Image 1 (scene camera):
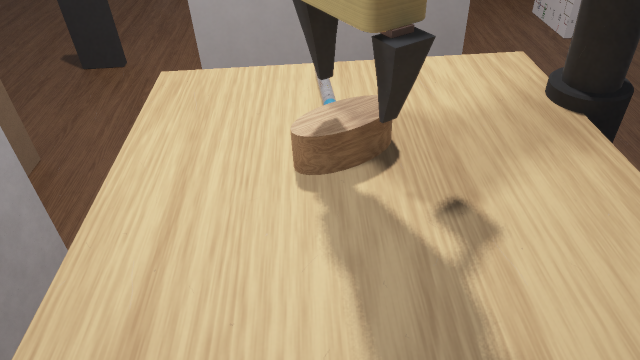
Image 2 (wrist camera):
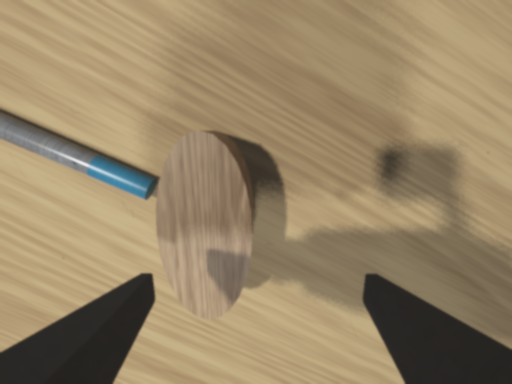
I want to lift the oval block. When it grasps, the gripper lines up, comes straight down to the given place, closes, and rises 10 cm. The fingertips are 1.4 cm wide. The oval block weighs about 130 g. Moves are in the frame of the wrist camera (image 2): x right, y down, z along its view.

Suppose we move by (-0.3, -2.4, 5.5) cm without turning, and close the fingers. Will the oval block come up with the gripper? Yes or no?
No
